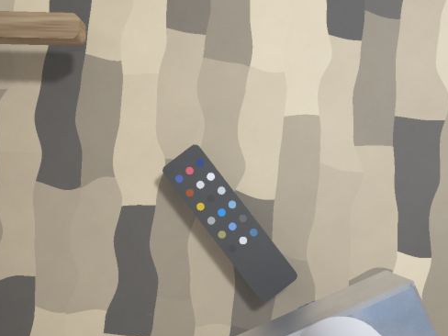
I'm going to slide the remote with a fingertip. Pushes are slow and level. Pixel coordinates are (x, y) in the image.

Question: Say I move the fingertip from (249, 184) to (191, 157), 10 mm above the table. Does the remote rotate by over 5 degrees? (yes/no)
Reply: yes
